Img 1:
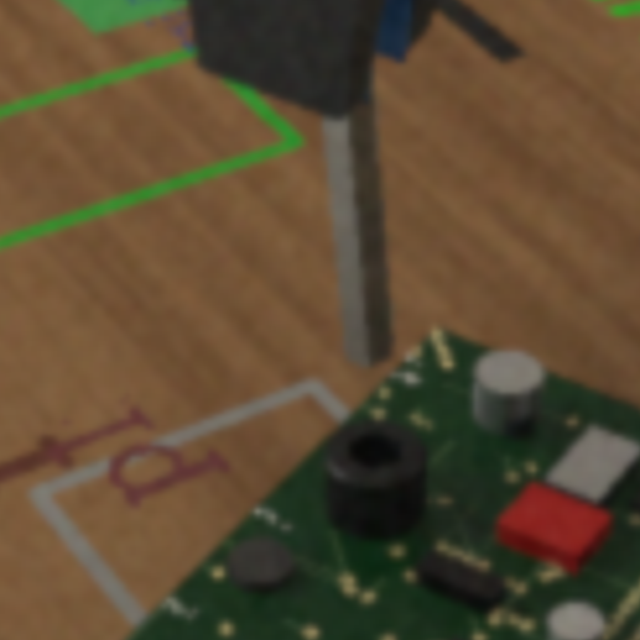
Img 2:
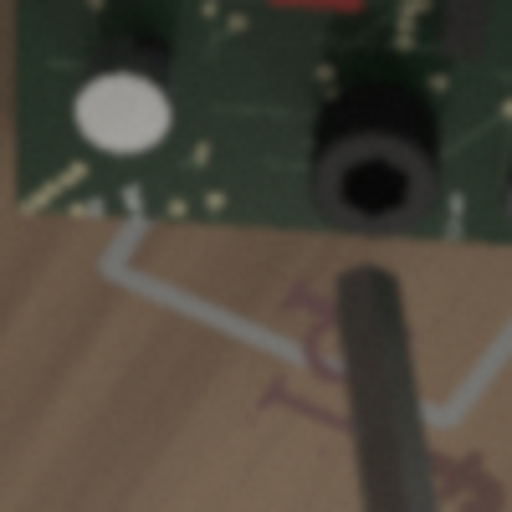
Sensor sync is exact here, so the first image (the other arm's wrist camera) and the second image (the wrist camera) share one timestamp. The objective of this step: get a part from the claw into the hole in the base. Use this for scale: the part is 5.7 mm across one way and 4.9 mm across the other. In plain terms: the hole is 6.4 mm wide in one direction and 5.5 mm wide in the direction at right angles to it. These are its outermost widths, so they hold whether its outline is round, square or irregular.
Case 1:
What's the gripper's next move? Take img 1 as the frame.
Swing the part's rear end 4° right and 5° farther from the camera, pivoting on its tip. Move the part 0.7 mm right and 1.0 mm closer to the camera. Then push it straight in.
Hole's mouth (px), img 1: (375, 450)
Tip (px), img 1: (370, 351)
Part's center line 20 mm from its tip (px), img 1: (357, 202)
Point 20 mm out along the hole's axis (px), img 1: (377, 298)
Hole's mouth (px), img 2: (374, 187)
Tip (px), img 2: (365, 288)
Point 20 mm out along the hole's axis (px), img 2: (370, 336)
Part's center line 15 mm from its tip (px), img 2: (384, 412)
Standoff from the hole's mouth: 12.4 mm
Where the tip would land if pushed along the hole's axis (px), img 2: (368, 197)
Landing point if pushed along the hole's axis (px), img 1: (369, 444)
